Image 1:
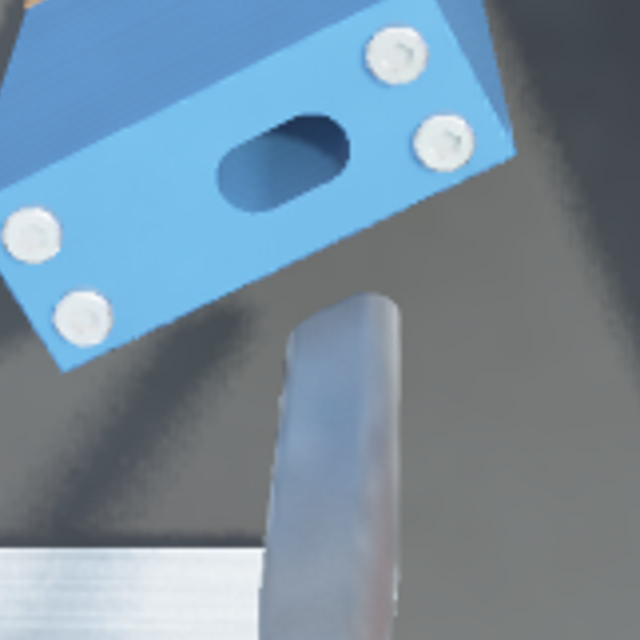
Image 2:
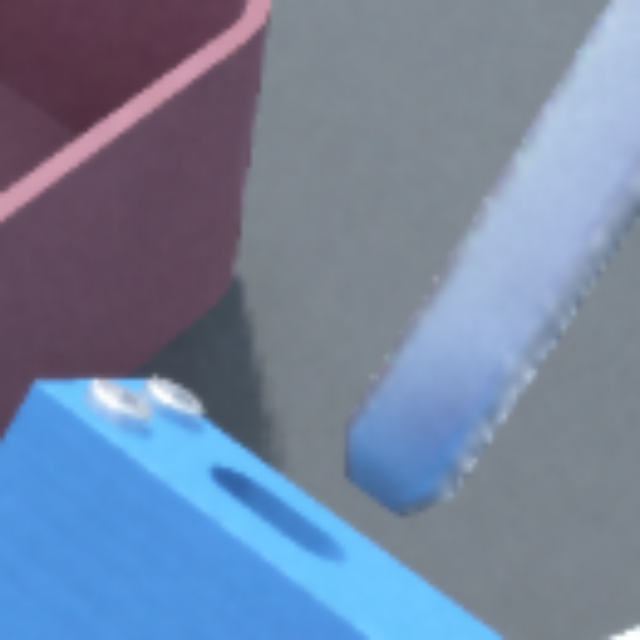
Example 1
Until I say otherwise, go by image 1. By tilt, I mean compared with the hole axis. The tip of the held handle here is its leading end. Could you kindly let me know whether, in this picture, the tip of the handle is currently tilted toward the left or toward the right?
The tip is tilted toward the right.

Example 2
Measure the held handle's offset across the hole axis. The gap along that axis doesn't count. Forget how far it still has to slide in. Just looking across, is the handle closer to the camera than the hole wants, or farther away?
farther away

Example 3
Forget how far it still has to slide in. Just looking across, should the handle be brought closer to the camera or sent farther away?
closer

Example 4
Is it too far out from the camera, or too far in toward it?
Too far out from the camera, 15.6 mm.

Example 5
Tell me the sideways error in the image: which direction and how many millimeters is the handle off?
Right, 5.9 mm

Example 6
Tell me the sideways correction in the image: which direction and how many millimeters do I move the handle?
Left, 5.9 mm

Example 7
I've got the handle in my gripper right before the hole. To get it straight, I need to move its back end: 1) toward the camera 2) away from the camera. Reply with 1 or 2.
2

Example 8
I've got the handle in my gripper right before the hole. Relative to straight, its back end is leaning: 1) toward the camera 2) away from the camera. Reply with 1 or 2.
1
